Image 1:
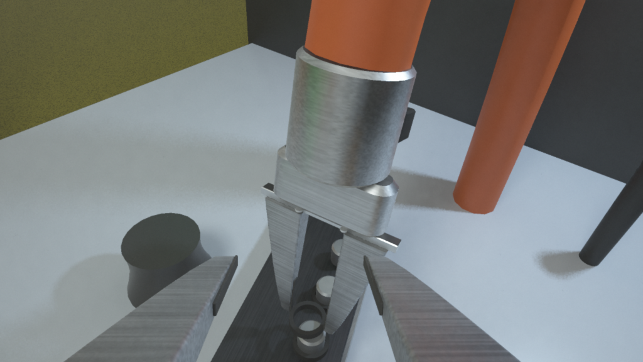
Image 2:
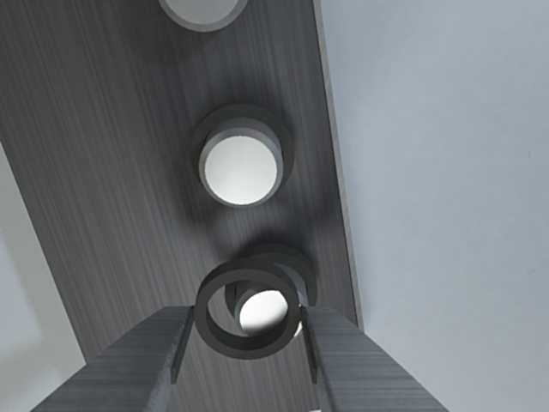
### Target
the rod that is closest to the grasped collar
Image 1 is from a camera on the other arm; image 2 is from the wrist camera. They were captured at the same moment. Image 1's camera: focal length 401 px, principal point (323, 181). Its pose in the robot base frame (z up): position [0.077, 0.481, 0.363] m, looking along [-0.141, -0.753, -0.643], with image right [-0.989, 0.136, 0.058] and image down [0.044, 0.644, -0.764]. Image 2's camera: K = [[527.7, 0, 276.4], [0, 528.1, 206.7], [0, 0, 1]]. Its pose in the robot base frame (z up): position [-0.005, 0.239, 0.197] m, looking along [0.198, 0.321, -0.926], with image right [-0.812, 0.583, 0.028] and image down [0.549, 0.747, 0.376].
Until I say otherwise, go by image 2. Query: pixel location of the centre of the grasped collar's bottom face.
(247, 303)

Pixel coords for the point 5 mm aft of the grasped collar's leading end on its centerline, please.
(247, 312)

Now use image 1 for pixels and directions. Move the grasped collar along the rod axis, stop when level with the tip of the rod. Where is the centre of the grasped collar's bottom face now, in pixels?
(307, 321)

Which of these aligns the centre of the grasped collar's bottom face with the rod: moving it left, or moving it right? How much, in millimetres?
4.0 mm right

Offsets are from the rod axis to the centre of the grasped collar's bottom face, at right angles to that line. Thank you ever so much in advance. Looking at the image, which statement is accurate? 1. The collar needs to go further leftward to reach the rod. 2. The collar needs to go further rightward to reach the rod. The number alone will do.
2

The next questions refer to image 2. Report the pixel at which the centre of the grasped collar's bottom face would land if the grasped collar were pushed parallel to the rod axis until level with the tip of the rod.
(247, 302)

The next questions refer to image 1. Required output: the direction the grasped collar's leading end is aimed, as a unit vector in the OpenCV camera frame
[-0.06, 0.76, 0.64]

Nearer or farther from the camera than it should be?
farther

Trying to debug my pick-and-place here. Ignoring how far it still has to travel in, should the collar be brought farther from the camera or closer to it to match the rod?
Closer

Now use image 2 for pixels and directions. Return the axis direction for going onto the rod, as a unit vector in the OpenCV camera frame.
[-0.03, -0.38, 0.93]

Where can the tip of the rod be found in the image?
(272, 318)

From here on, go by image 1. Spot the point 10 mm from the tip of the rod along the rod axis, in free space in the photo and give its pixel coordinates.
(312, 324)

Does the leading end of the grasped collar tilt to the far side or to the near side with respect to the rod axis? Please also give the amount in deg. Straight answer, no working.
0°

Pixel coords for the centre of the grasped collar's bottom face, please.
(307, 321)

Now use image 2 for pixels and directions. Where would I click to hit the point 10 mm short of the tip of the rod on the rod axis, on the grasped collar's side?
(272, 338)

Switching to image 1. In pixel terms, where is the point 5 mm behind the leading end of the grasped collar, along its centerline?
(307, 318)

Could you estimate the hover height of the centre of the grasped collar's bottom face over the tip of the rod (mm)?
0.2

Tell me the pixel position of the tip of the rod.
(311, 331)

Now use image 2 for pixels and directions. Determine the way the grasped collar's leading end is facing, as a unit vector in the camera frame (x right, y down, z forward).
[-0.03, -0.38, 0.93]
